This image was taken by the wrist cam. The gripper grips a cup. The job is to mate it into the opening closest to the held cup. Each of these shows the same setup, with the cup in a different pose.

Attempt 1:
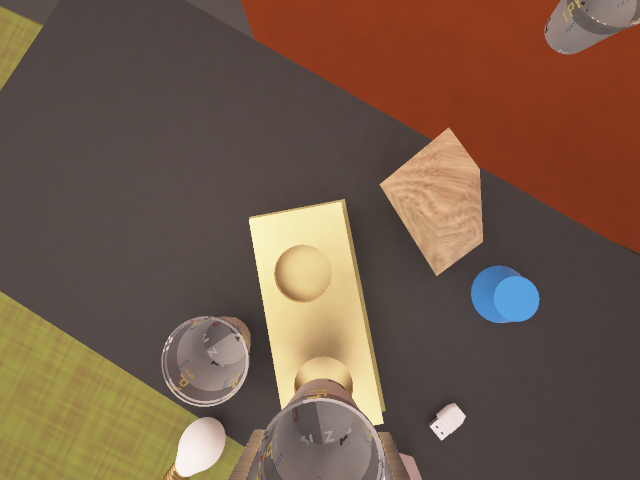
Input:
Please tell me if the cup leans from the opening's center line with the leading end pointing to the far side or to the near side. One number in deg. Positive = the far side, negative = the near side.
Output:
0

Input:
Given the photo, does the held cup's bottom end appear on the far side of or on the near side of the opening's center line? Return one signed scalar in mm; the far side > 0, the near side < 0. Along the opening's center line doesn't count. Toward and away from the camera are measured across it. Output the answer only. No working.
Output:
0.0

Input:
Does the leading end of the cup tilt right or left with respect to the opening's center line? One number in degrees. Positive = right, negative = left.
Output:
0

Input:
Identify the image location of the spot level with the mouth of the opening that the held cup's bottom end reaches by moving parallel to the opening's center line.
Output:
[323, 386]

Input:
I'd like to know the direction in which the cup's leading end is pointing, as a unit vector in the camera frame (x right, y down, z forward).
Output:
[0.02, 0.05, 1.00]

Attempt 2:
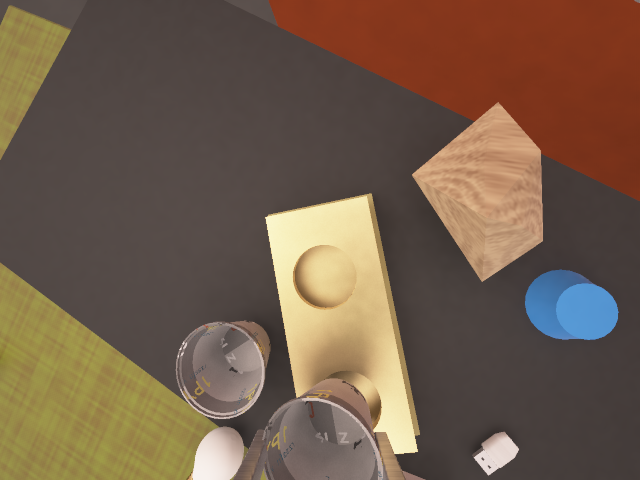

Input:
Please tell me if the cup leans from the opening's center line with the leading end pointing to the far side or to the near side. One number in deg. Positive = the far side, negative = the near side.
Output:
-1

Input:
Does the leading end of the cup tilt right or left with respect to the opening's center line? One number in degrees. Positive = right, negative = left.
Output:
8

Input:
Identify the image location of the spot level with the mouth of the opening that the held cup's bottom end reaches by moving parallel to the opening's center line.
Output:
[338, 403]

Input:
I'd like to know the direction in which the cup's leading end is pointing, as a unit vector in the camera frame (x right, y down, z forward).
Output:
[0.27, 0.04, 0.96]

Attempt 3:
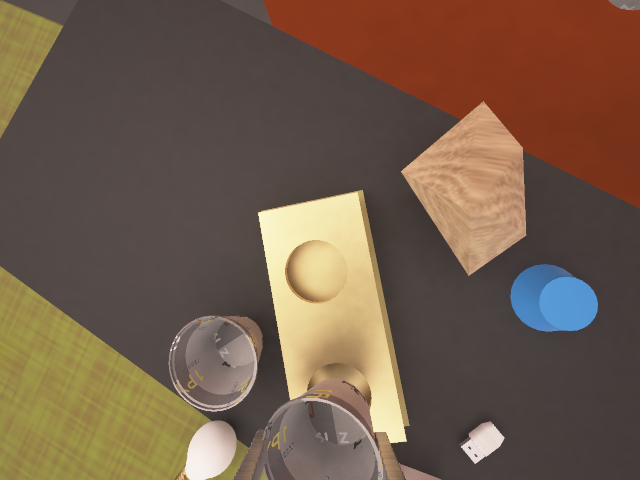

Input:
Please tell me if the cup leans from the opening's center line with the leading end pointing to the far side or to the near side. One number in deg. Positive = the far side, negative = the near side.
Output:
-2

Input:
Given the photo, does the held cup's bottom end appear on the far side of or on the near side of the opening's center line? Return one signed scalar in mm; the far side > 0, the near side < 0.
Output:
2.7

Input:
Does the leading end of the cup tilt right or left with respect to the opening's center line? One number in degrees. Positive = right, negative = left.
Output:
9

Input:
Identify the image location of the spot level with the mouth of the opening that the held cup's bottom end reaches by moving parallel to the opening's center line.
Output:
[338, 400]

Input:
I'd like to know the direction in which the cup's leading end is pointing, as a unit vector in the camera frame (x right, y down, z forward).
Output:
[0.27, 0.04, 0.96]

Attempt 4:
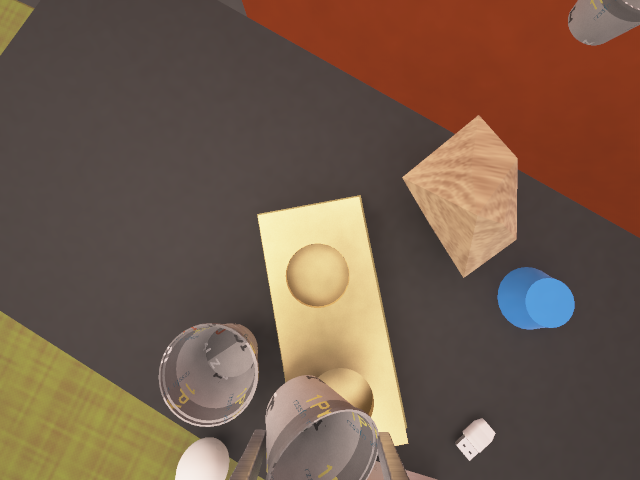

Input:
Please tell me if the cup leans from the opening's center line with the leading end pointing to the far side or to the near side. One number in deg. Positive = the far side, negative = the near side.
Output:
-14

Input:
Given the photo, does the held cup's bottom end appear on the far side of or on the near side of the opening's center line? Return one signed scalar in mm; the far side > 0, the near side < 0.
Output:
-3.3

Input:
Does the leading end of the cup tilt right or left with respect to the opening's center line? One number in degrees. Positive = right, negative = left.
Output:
-26

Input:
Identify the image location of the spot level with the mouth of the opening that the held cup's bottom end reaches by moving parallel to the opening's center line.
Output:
[299, 396]

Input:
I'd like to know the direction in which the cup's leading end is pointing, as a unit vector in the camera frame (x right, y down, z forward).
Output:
[-0.43, -0.16, 0.89]

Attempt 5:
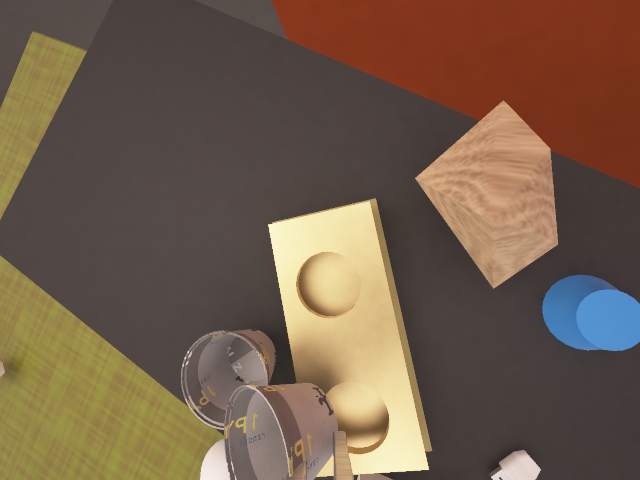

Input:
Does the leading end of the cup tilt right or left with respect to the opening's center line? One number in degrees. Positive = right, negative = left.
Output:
34

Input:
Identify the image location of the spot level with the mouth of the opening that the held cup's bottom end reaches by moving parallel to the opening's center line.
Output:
[317, 408]

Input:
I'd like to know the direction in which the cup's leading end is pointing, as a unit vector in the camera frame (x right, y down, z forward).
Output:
[0.70, 0.09, 0.71]

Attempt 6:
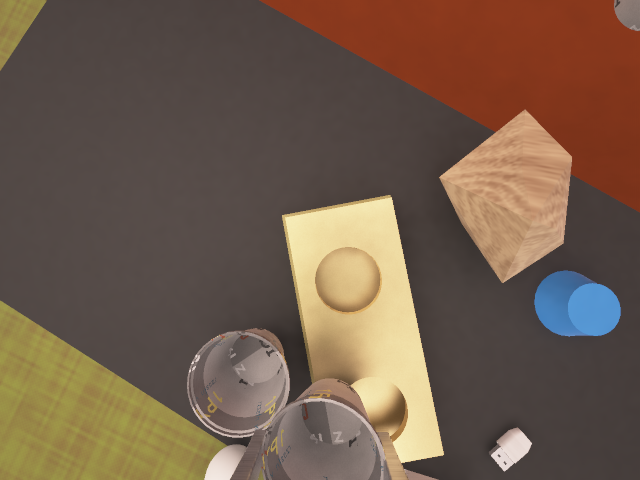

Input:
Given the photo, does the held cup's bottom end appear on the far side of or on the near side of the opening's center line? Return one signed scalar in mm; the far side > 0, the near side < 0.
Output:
-5.6

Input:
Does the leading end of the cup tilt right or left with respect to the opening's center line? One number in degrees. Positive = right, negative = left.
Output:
7

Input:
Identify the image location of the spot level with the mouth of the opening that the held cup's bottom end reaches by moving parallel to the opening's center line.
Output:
[331, 408]

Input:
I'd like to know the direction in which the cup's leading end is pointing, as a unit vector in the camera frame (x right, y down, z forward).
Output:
[0.15, 0.05, 0.99]

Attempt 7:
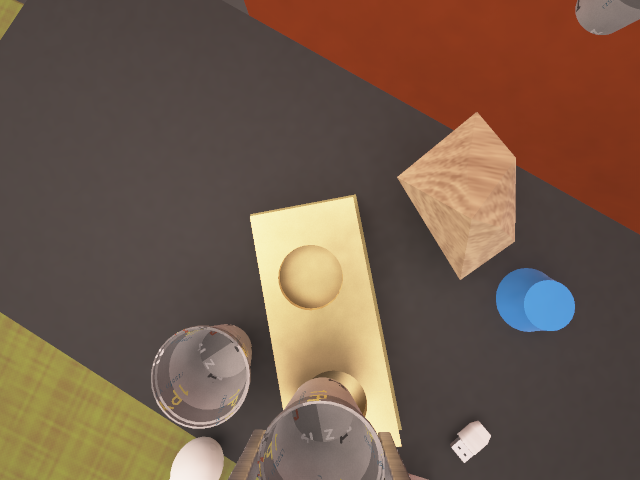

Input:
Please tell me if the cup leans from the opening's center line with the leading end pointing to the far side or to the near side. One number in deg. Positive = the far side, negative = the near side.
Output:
-2

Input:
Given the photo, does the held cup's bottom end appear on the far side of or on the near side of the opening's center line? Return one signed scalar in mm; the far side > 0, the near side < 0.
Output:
-1.2

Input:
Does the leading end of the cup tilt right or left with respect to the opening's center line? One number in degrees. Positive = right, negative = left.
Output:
0

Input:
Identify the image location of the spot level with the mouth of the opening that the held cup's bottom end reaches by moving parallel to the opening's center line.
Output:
[323, 402]

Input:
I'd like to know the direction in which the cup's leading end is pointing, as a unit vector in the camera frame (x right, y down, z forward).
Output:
[0.02, 0.02, 1.00]

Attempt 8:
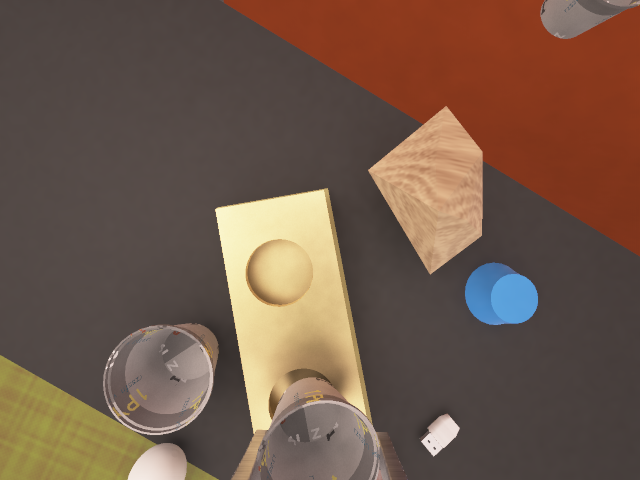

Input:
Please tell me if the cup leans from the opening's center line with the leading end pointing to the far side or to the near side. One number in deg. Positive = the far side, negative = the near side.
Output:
-2

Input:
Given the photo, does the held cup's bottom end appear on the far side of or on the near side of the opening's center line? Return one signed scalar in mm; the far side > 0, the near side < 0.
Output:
2.3

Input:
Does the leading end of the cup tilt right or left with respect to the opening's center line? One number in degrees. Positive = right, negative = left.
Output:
-7

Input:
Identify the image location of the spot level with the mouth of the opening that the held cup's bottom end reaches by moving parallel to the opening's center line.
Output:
[309, 407]

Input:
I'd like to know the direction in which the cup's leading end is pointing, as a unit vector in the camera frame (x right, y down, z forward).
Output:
[-0.17, 0.01, 0.98]
